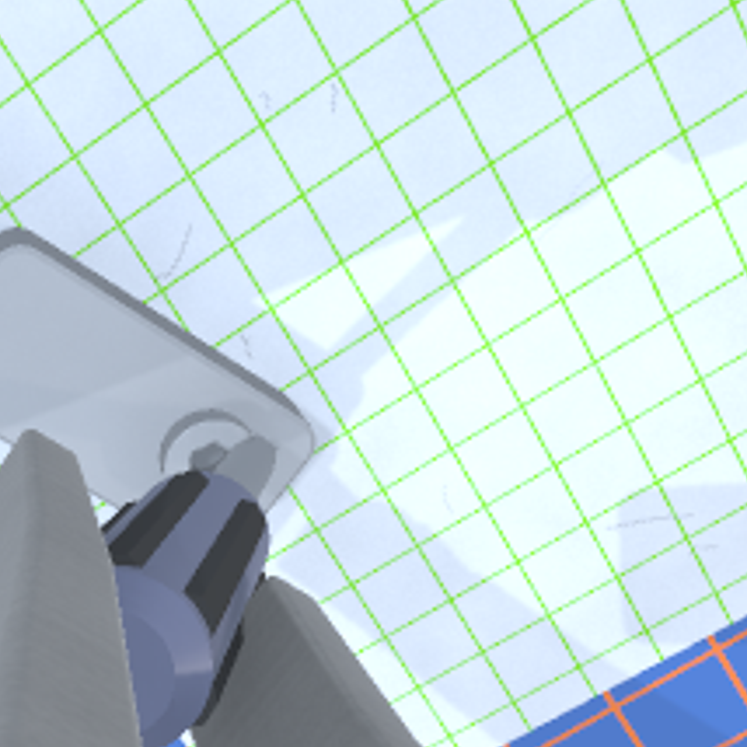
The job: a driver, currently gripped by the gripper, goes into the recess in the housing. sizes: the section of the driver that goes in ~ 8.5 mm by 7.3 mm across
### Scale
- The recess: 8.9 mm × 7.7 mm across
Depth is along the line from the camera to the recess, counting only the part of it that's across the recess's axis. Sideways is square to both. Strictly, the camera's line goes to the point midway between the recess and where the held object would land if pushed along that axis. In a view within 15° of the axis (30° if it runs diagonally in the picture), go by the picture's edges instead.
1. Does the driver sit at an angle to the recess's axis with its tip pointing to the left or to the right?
Right
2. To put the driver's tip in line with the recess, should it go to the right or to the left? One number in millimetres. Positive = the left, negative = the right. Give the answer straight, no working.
7.7
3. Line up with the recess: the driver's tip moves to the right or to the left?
Left
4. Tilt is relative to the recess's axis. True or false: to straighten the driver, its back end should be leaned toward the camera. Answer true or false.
false
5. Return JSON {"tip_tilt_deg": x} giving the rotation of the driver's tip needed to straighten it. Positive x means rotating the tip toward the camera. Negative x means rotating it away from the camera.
{"tip_tilt_deg": 18}
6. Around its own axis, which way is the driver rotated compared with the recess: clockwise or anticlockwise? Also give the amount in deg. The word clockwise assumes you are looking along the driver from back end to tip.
0°
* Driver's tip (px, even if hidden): (255, 456)
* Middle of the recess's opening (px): (212, 466)
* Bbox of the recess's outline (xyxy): [191, 445, 234, 487]
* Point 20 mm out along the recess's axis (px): (232, 506)
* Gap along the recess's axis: 2.7 mm
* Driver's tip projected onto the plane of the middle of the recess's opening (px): (252, 451)
